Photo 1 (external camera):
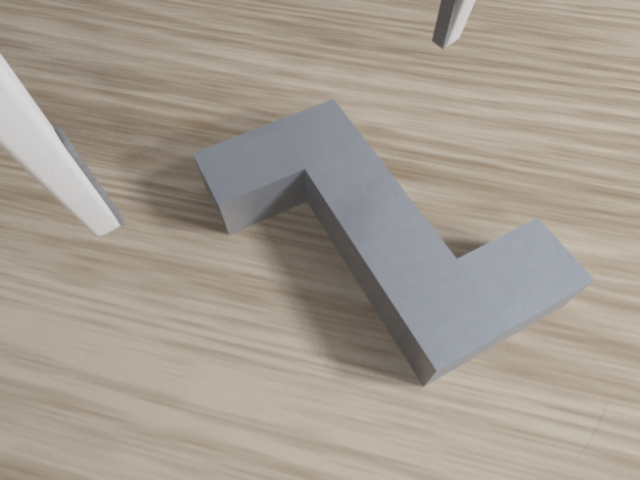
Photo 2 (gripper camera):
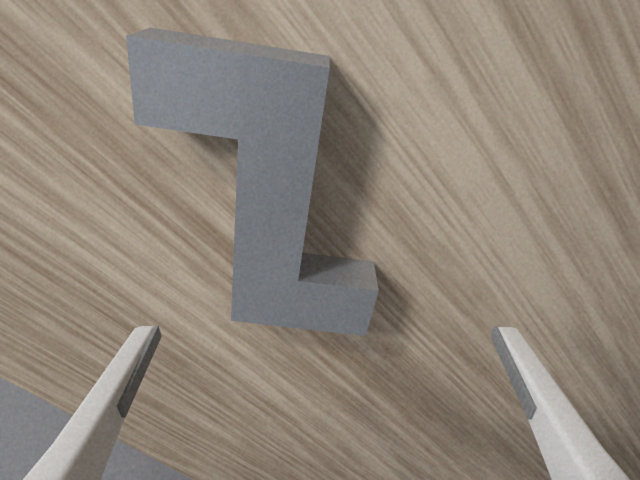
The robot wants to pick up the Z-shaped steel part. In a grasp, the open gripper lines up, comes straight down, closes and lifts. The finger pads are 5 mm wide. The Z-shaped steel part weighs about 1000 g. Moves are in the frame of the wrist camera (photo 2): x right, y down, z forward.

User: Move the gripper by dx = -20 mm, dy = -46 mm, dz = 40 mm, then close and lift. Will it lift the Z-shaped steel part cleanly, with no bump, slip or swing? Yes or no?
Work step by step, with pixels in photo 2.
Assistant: Open fingertips: [148, 203] and [404, 202]
Their height above the table: 13 mm
Way in: clear.
The fingers overlap it by 10 mm from their tips.
Width at the pads: 29 mm
Once gripped, the pads press on it about 10° from head-on.
Weight: about 1000 g
Center of mass: [274, 204], 1 mm horizontally from the middle of where it's gripped
The pads can hold that.
Answer: Yes
